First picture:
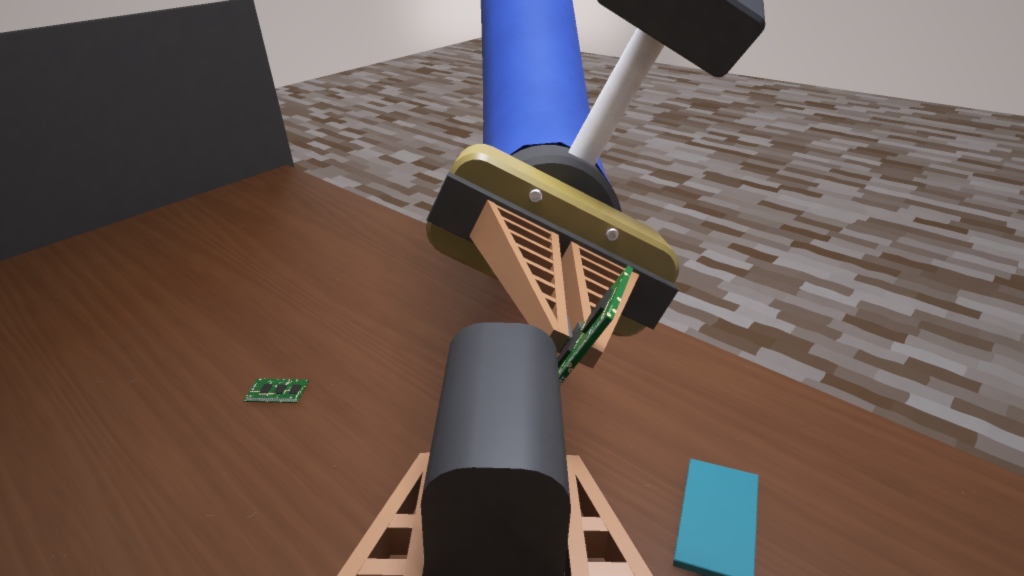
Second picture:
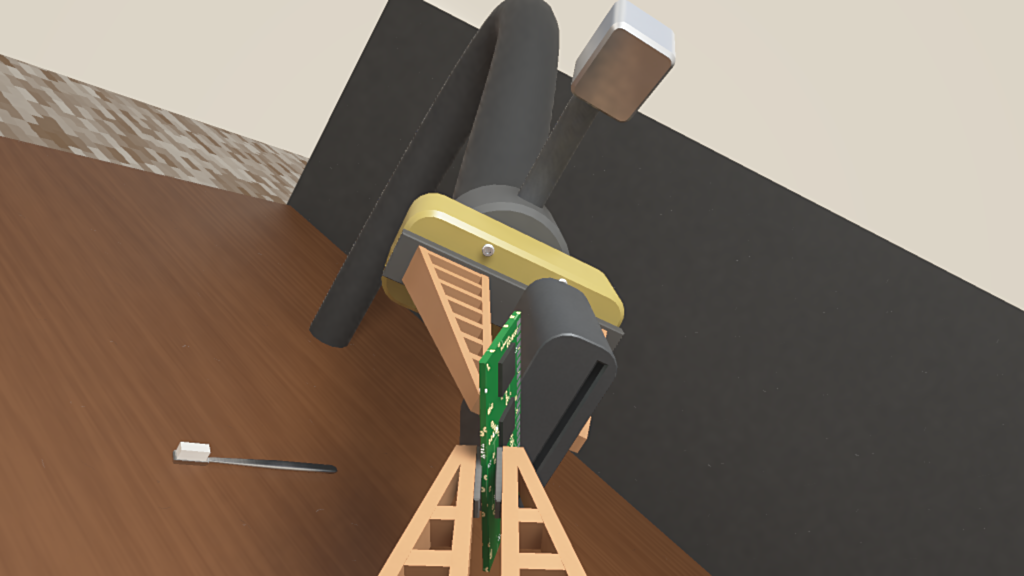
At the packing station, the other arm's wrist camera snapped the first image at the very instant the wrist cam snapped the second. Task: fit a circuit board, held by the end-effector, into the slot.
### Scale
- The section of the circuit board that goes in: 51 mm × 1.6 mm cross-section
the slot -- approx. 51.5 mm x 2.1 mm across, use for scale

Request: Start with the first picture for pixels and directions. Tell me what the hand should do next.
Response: Swing the circuit board's back end 18° left and 5° to the near side, pivoting on its leading end. Turn it 28° clockwise, as seen from its back end. Shift the circuit board 15.9 mm left and 7.8 mm to the far side. Then slide it straight in.

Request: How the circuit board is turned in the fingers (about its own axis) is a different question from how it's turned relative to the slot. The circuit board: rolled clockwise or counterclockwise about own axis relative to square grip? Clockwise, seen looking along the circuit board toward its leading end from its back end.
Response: Counterclockwise
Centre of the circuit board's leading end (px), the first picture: (546, 397)
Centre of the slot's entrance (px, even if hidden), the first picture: (475, 435)
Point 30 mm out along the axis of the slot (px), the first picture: (483, 358)
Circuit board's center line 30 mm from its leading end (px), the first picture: (576, 337)
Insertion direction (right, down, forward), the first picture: [-0.01, 0.47, -0.88]
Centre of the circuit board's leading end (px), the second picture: (517, 404)
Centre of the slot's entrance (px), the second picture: (553, 439)
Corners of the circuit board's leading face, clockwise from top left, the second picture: (514, 313), (520, 313), (520, 488), (514, 487)
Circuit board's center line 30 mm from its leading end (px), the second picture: (484, 472)
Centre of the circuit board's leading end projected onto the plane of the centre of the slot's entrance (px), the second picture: (516, 395)
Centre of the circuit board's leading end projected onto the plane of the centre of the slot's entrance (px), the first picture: (547, 409)

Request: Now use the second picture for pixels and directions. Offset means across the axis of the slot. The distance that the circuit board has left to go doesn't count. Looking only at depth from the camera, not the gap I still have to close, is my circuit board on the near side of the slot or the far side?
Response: It's on the near side.

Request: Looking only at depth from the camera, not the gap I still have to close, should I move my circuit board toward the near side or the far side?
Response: Toward the far side.
